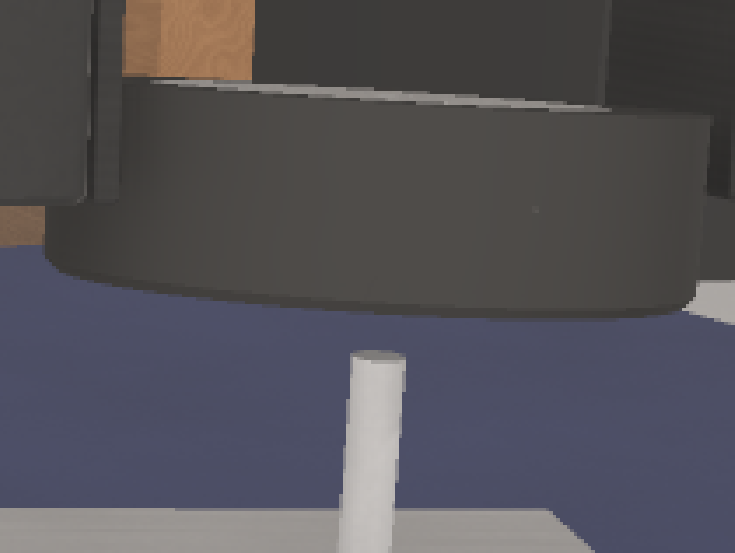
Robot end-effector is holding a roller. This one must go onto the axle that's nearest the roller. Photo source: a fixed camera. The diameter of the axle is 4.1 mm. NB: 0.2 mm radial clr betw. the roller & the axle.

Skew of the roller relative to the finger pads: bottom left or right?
Left

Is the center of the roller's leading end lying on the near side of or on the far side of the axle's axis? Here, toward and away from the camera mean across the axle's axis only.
Near side

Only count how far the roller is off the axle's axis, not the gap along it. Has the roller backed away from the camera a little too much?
No

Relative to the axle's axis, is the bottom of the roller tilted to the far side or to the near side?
Near side

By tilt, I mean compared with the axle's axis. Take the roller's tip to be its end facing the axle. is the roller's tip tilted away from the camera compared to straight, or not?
no

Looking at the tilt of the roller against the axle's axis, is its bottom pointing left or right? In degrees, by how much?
1° right
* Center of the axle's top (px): (379, 356)
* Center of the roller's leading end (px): (369, 284)
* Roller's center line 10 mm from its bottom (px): (378, 144)
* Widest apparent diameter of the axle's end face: 53 px
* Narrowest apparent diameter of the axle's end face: 11 px
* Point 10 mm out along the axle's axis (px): (389, 227)
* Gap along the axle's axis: 7.8 mm
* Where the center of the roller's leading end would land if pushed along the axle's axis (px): (361, 390)
